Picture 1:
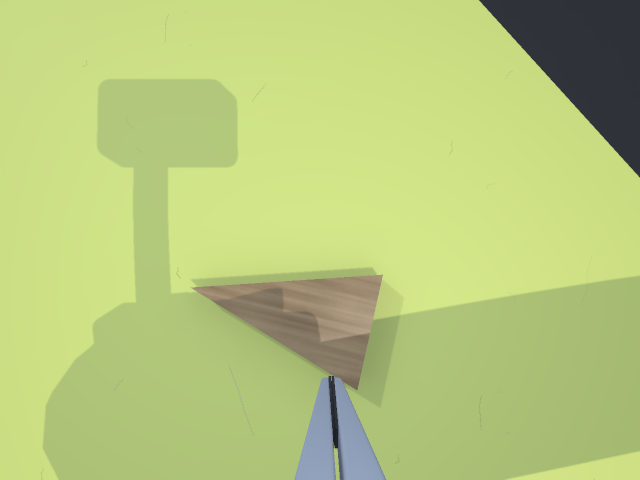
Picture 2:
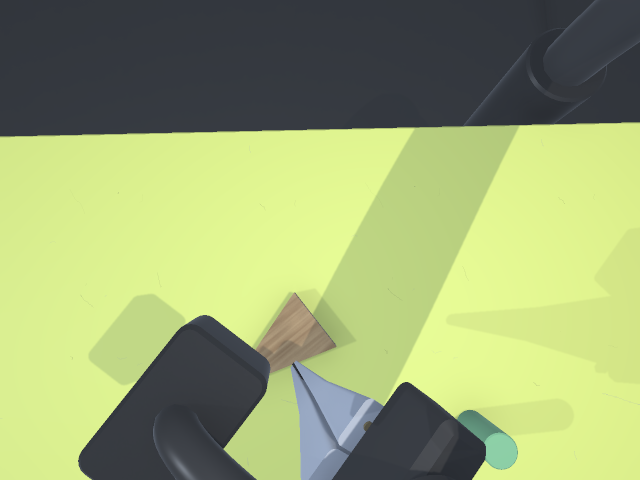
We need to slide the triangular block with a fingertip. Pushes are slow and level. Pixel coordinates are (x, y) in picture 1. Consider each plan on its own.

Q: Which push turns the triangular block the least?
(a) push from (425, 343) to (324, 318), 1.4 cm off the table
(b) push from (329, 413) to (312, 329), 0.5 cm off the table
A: (a)

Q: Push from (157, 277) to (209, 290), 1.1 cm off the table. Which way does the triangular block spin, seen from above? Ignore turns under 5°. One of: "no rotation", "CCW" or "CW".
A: no rotation

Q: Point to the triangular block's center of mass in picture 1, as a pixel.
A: (310, 315)

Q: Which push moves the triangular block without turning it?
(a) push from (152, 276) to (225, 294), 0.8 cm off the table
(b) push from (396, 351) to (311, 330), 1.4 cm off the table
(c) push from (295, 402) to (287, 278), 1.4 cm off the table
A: (a)

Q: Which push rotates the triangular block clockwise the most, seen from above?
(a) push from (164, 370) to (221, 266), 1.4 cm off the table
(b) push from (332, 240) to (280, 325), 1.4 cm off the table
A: (a)
